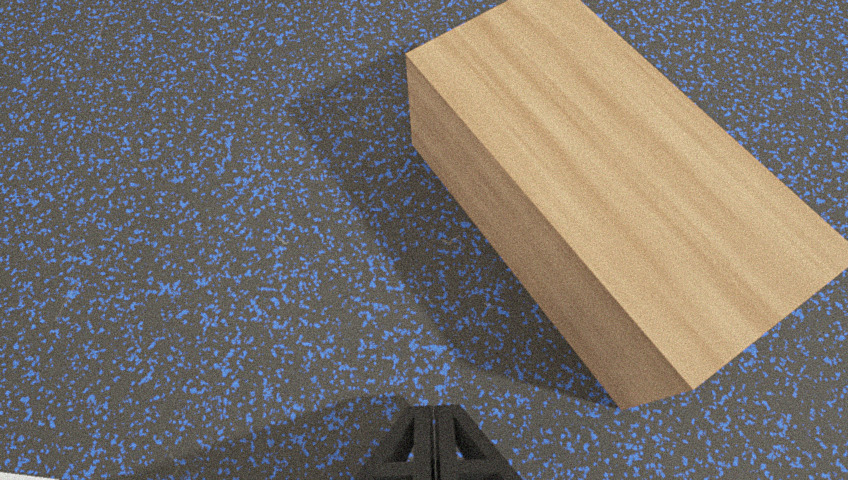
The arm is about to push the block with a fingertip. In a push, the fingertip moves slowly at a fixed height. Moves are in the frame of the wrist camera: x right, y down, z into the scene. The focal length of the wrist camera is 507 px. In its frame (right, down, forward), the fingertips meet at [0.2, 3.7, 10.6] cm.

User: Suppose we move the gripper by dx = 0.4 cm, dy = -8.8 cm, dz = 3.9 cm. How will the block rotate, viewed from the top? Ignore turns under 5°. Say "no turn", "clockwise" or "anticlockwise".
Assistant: clockwise

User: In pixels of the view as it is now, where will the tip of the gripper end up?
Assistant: [445, 60]

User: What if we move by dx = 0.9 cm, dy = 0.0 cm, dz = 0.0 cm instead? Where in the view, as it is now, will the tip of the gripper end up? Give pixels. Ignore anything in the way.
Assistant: [476, 416]

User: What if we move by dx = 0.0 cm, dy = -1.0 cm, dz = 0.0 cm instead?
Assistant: [433, 366]

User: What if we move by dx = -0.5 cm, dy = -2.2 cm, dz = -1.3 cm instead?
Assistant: [405, 319]
